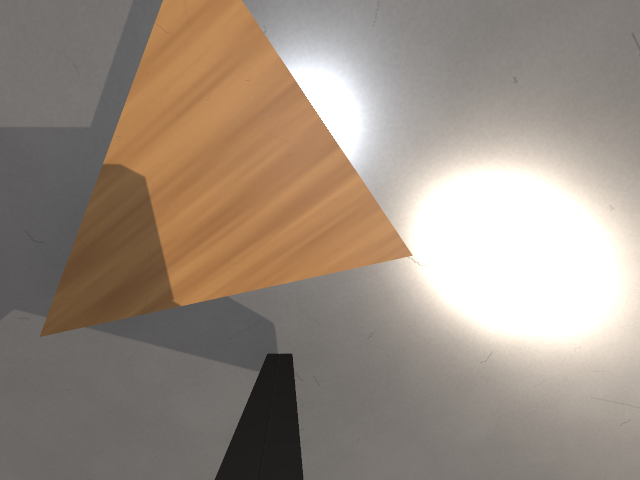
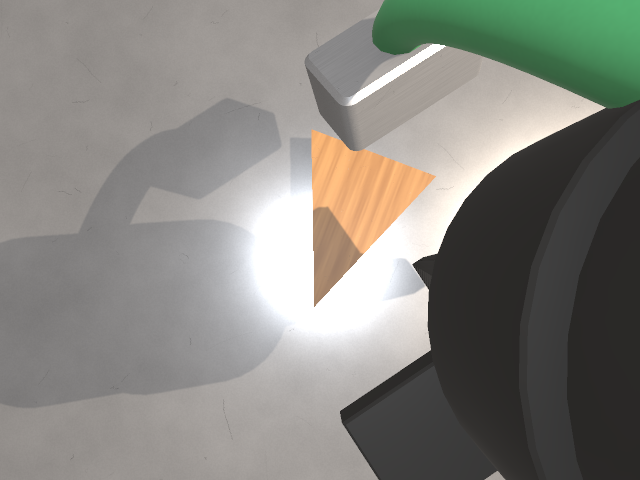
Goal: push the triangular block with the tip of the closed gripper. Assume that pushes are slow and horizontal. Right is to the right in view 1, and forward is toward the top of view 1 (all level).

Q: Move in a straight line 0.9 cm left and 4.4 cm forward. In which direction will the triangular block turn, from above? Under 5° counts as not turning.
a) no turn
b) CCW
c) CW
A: a

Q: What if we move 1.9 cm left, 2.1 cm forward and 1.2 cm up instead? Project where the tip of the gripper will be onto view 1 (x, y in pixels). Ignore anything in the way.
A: (182, 340)
